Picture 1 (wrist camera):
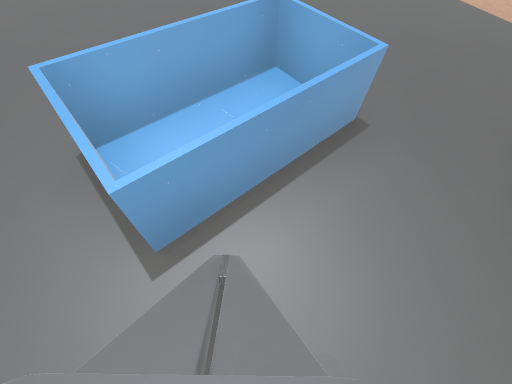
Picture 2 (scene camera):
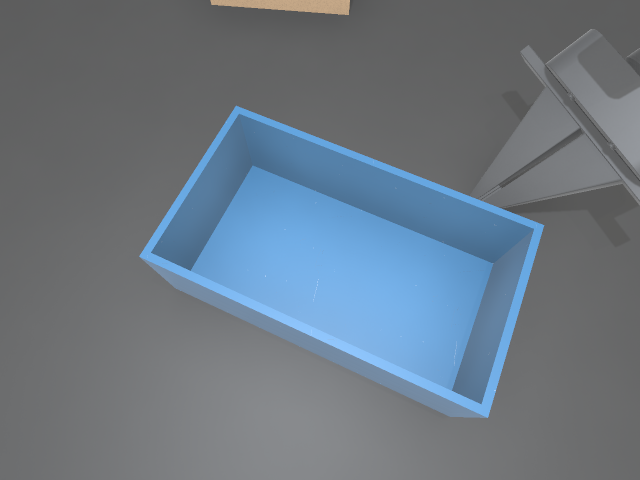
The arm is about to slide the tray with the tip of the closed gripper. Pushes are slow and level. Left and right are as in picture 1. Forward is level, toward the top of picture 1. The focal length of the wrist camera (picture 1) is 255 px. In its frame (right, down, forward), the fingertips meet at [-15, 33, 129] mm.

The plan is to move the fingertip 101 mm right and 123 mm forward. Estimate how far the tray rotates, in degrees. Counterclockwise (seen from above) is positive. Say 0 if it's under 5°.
0

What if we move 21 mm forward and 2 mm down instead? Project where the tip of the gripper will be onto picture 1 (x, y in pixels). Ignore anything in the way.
[229, 223]

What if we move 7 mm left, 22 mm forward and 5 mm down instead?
[217, 223]
